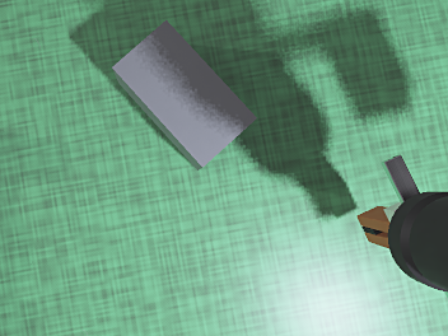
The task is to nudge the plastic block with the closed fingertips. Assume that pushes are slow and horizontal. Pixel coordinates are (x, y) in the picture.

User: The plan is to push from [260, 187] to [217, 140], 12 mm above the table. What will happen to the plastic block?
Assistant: It slides along with almost no turn.
